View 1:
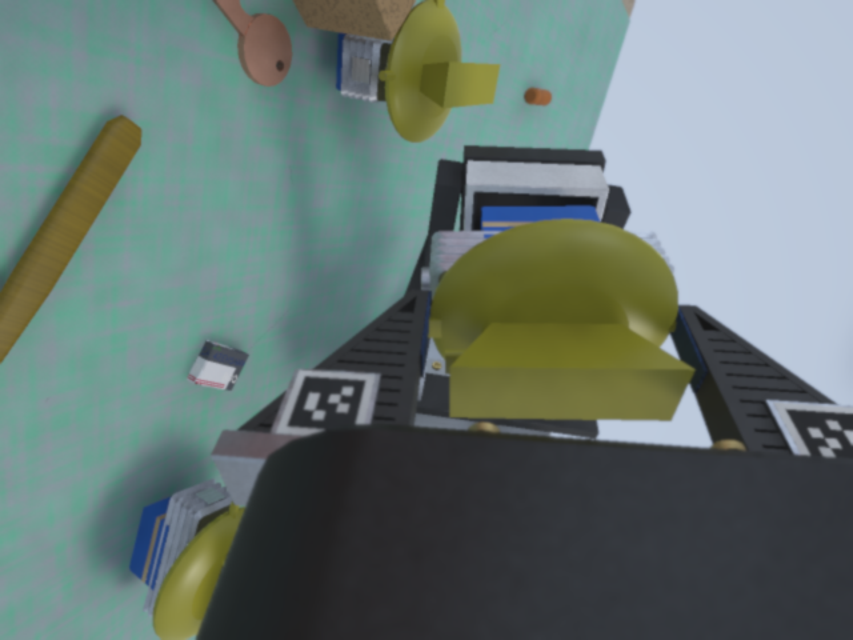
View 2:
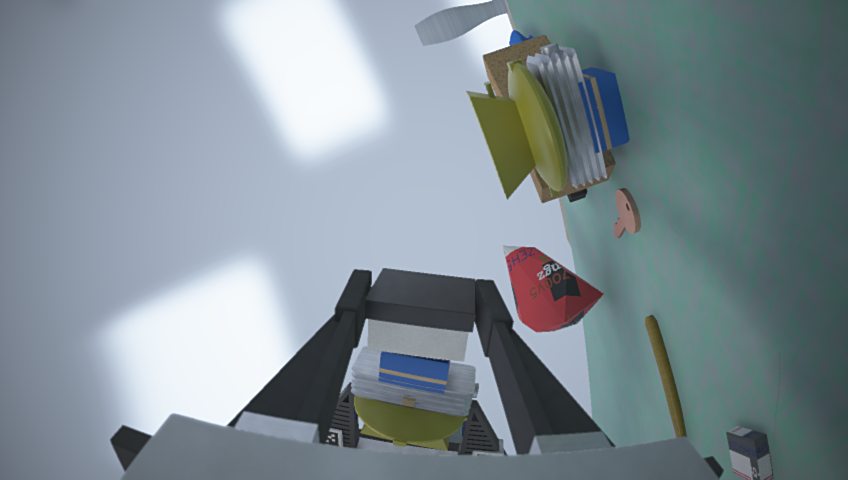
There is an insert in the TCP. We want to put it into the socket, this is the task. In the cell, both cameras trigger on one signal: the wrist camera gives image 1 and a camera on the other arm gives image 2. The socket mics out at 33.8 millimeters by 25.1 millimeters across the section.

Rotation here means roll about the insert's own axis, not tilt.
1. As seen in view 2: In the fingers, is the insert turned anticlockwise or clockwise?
clockwise
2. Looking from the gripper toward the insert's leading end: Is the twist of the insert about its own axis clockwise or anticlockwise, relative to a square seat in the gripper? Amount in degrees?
1.8° anticlockwise
